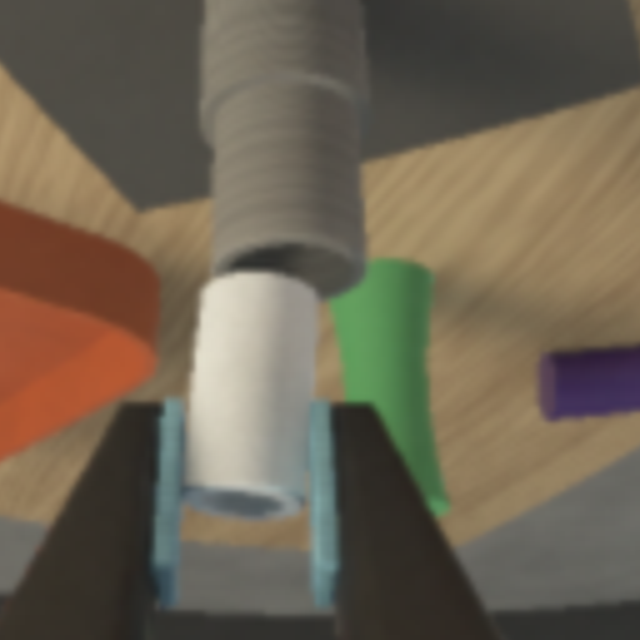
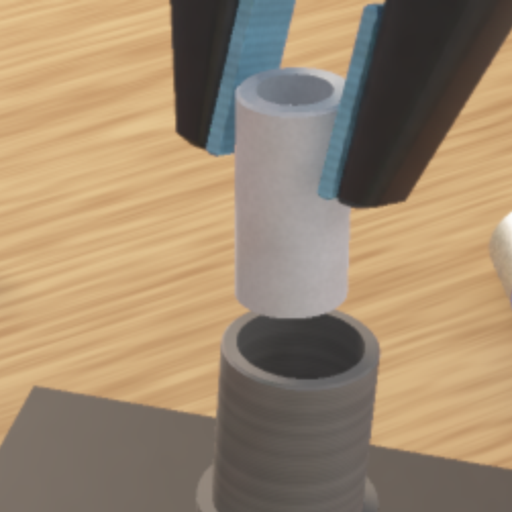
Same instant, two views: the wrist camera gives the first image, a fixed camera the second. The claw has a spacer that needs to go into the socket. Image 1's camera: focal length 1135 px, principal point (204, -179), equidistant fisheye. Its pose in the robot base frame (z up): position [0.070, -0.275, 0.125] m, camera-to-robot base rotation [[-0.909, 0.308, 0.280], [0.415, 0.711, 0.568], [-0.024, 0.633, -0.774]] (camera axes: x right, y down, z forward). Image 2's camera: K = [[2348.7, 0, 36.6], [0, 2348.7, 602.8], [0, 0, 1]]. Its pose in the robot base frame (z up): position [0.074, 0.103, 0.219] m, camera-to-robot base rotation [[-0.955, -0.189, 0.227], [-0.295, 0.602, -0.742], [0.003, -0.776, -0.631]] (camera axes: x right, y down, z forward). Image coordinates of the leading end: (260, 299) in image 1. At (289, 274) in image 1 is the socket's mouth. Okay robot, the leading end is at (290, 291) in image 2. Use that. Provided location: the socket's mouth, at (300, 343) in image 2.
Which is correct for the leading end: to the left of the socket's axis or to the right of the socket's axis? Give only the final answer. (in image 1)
Left
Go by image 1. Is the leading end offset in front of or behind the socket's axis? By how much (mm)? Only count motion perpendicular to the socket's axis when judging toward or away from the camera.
2.7 mm in front
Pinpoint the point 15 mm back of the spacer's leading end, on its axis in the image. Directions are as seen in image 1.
(251, 407)
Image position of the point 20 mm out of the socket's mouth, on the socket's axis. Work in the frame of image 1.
(292, 414)
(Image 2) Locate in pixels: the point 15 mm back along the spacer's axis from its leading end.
(292, 184)
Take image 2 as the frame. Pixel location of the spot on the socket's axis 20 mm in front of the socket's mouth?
(312, 205)
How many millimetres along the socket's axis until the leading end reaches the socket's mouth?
5.1 mm
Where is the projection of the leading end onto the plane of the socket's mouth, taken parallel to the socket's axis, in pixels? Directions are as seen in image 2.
(287, 324)
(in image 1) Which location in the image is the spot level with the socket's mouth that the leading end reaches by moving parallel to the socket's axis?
(260, 265)
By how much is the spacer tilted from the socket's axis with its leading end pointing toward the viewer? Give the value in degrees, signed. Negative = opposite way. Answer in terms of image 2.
3
